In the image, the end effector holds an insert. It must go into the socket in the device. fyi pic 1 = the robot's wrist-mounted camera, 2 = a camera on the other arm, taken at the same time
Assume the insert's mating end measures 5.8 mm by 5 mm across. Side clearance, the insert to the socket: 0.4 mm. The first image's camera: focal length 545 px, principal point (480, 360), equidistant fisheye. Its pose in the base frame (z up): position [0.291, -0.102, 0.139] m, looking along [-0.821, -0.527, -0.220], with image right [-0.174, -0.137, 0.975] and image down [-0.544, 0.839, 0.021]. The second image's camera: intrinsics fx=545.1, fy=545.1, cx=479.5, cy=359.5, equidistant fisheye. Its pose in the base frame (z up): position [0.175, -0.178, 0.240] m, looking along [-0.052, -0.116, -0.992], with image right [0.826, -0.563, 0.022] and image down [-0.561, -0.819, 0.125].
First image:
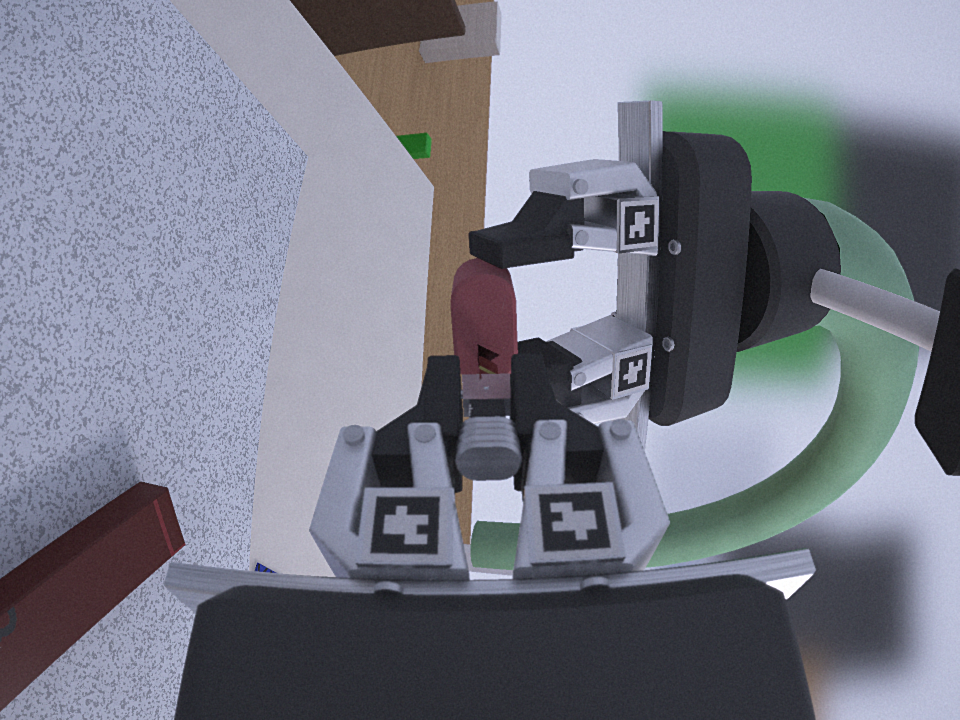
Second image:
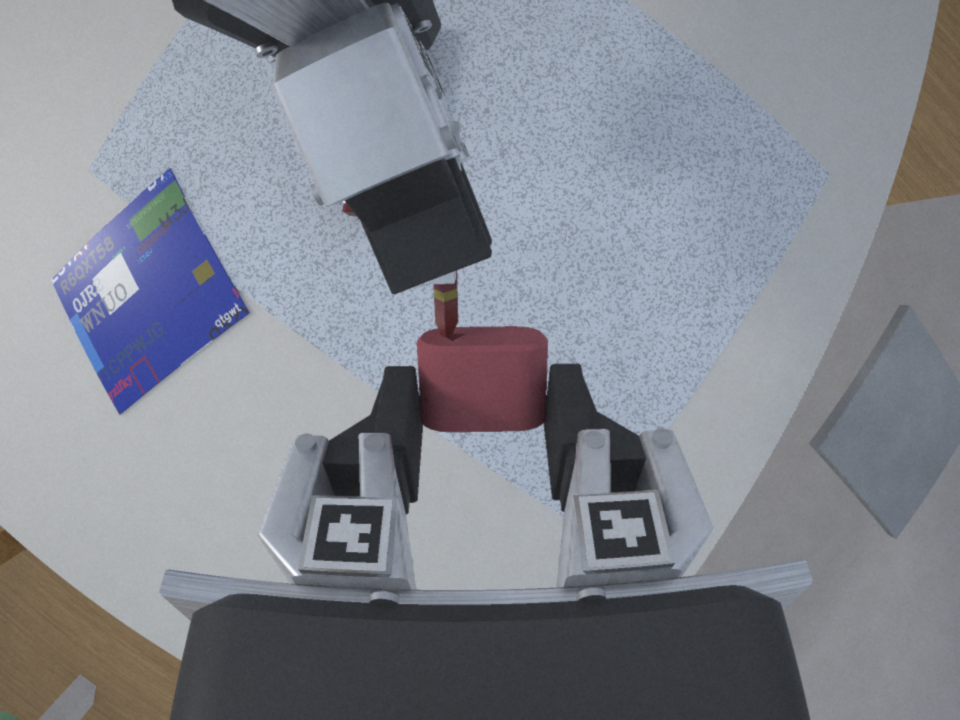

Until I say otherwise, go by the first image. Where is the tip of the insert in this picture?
(485, 361)
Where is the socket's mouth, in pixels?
(485, 355)
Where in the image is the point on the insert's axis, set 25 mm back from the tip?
(486, 402)
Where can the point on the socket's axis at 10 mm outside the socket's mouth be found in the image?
(485, 370)
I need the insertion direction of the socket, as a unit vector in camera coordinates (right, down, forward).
[0.00, -0.40, 0.92]
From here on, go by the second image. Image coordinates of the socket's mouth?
(453, 335)
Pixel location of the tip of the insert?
(446, 335)
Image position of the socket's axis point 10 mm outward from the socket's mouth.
(452, 295)
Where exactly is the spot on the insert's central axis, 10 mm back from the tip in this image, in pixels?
(445, 295)
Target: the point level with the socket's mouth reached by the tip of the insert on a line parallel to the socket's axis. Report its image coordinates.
(446, 335)
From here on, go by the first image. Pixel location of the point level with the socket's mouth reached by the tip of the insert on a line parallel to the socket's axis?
(485, 361)
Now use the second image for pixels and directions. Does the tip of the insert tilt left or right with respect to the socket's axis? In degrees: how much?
0°
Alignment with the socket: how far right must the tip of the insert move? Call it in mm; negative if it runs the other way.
1.7
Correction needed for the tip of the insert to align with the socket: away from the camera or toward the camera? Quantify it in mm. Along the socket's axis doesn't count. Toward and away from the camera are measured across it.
0.1 mm toward
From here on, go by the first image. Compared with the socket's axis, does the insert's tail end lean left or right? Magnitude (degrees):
0°
